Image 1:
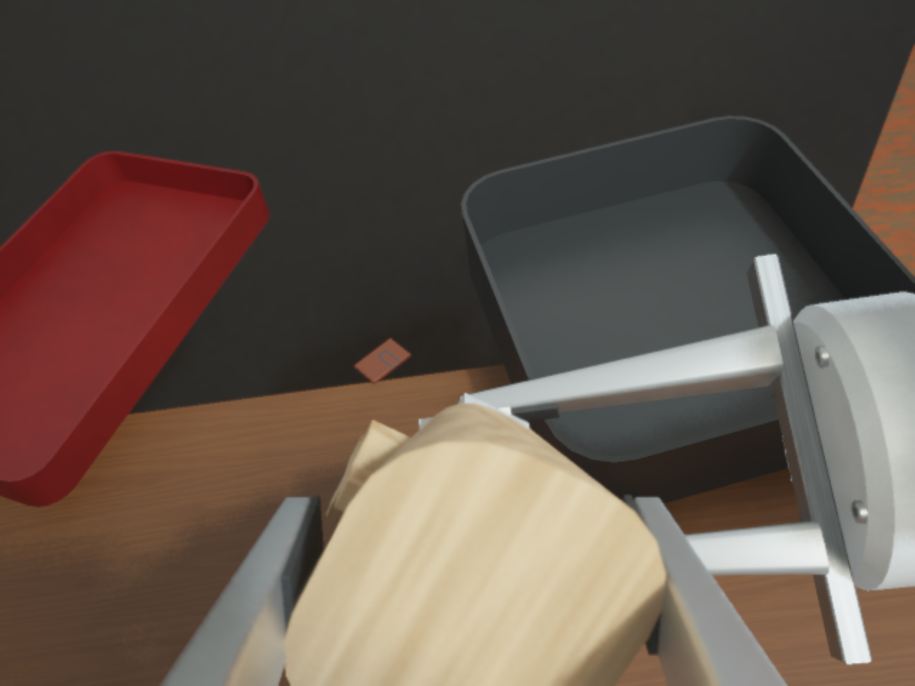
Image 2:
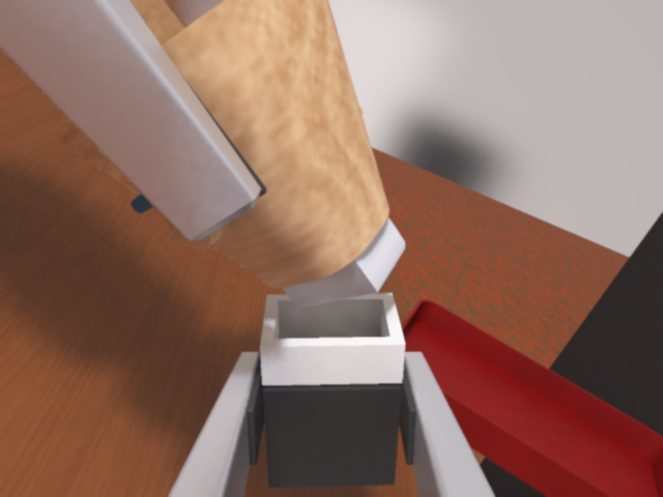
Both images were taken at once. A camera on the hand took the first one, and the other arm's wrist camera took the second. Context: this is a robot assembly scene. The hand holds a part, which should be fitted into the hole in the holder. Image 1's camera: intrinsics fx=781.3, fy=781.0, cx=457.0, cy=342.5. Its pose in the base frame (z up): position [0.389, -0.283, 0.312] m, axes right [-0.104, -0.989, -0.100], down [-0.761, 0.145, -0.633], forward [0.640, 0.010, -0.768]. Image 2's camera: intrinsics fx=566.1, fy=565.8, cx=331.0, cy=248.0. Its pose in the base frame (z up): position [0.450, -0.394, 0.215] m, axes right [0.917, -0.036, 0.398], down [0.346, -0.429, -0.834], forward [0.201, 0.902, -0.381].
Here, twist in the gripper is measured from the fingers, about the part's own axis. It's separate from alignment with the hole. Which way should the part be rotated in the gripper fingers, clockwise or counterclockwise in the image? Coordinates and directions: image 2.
Counterclockwise
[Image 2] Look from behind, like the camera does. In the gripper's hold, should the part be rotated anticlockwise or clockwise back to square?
It should be rotated anticlockwise by 27 degrees.
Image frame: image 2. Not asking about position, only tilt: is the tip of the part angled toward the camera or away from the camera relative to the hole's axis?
Toward
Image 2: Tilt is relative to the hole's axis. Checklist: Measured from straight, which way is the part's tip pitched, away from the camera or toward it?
The tip is pitched 2° toward the camera.
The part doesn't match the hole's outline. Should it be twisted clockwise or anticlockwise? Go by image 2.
anticlockwise
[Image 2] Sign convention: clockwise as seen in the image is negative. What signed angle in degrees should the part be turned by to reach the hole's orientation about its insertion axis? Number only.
35
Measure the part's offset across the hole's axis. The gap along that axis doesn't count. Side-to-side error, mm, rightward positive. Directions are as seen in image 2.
5 mm
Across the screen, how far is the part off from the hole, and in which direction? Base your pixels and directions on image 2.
5 mm to the right
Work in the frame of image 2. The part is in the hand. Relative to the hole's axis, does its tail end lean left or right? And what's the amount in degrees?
Left, 34°
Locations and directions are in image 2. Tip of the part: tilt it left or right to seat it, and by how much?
Left by 34°
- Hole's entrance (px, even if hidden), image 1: [473, 479]
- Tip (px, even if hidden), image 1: [470, 452]
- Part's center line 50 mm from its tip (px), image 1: [470, 588]
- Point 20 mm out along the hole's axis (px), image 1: [471, 468]
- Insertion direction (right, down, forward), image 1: [0.04, 0.28, 0.96]
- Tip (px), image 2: [351, 278]
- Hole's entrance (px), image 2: [331, 317]
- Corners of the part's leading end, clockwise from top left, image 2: [331, 267], [405, 248], [377, 292], [301, 307]
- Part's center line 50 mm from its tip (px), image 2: [214, 92]
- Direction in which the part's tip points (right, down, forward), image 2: [0.56, 0.76, 0.33]
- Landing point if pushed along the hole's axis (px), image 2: [350, 318]
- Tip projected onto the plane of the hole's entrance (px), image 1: [471, 459]
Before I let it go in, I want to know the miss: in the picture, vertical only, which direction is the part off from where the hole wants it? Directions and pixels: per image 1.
Up
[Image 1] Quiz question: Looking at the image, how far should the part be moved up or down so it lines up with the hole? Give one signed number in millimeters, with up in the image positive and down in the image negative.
-5 mm
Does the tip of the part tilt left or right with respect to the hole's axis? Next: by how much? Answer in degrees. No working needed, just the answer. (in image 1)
Left, 1°
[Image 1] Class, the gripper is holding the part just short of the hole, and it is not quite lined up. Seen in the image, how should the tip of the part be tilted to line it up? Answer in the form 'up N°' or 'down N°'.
down 34°
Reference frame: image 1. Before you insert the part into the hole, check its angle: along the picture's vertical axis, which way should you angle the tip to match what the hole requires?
Down
